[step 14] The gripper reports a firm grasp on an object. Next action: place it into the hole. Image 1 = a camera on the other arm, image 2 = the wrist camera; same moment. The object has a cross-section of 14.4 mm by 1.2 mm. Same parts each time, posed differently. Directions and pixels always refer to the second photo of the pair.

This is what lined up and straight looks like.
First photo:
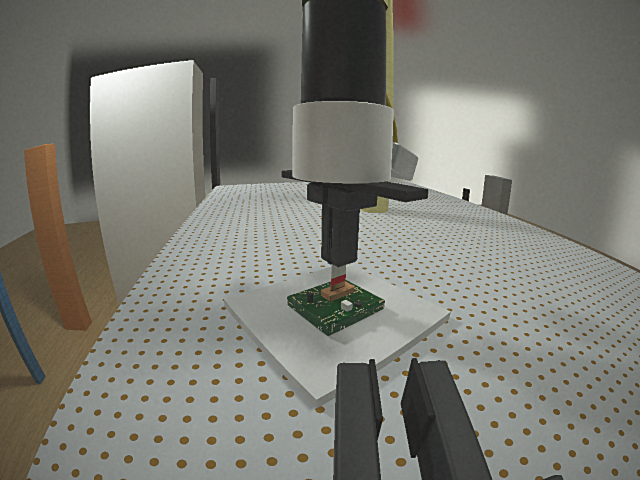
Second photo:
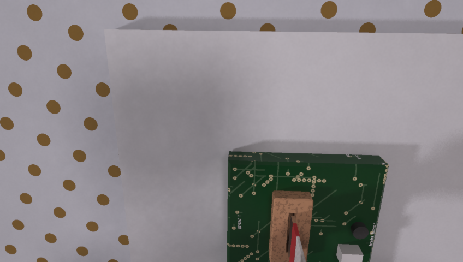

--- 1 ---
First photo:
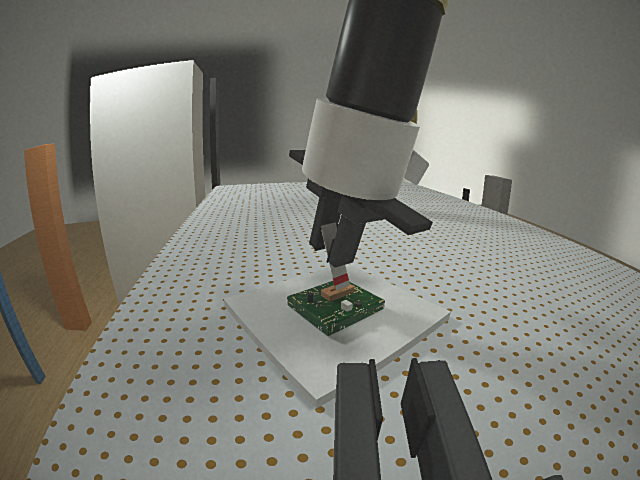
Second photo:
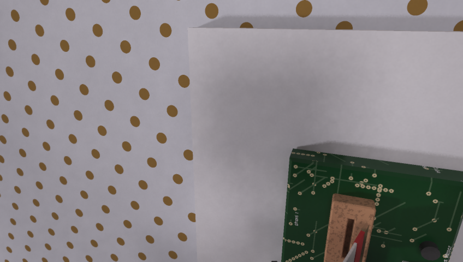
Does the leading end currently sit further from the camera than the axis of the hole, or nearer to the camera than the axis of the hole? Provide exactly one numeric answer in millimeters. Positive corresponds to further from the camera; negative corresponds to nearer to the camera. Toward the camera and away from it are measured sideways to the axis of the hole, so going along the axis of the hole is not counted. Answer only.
0
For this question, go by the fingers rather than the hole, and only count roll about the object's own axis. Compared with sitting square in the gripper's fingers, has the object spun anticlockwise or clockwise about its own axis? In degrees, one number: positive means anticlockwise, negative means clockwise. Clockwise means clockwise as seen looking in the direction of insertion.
+1
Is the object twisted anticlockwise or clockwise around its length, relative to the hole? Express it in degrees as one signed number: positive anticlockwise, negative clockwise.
0
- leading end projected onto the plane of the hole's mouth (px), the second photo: (363, 239)
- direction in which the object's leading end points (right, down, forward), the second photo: [0.63, -0.30, 0.71]

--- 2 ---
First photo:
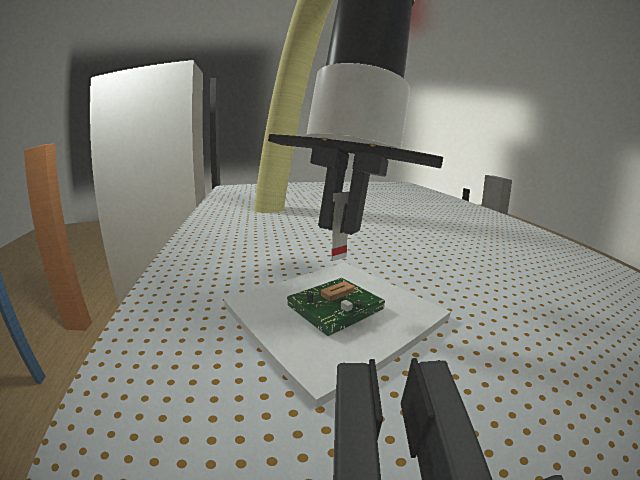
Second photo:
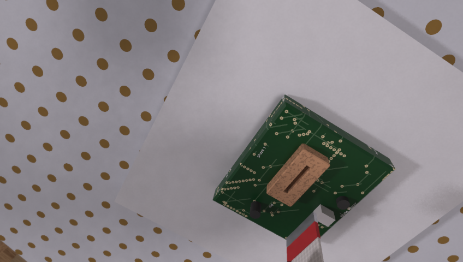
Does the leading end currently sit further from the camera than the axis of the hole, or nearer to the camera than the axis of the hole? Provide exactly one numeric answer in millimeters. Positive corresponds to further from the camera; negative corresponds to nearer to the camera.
0
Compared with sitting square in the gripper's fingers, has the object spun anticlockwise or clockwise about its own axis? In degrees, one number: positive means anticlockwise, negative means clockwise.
-30
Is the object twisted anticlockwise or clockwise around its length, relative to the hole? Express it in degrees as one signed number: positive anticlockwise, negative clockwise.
0
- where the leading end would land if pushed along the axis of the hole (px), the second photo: (296, 179)
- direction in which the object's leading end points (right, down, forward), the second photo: [0.13, -0.46, 0.88]
